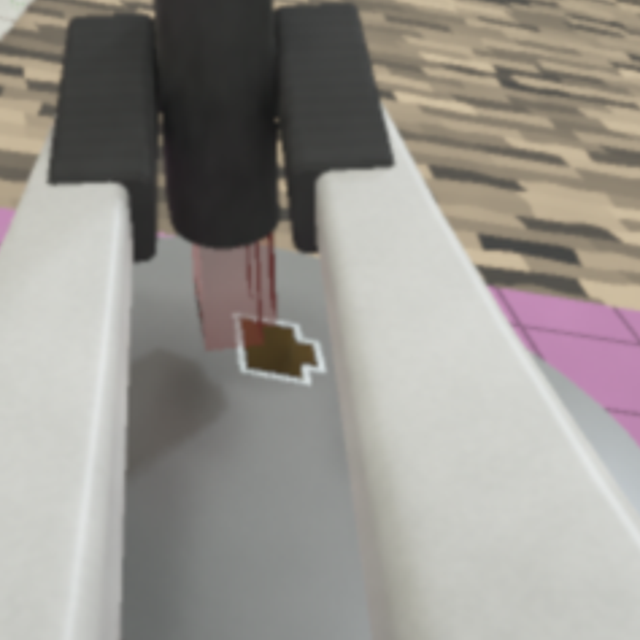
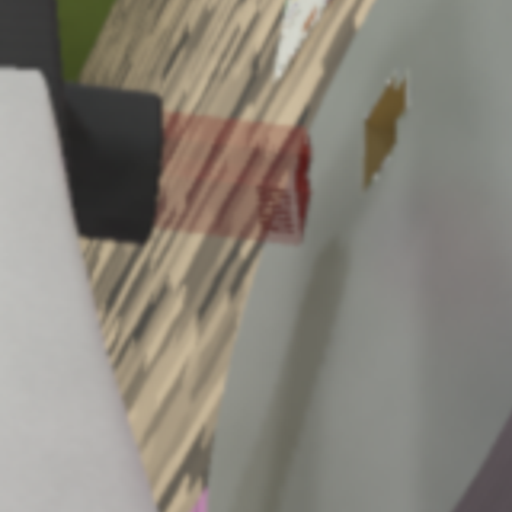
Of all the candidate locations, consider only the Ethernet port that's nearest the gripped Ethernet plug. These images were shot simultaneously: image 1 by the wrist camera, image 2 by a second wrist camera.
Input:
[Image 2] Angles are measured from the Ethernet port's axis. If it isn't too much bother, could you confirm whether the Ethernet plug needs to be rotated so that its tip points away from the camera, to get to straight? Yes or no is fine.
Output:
Yes

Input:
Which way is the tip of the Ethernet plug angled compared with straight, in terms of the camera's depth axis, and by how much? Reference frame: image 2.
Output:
Toward the camera, 4°

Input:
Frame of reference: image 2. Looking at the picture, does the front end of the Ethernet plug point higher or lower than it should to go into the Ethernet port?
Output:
higher

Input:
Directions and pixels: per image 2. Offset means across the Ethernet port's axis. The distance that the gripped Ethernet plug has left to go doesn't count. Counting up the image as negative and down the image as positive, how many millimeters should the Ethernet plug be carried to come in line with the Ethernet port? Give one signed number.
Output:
-8.3 mm
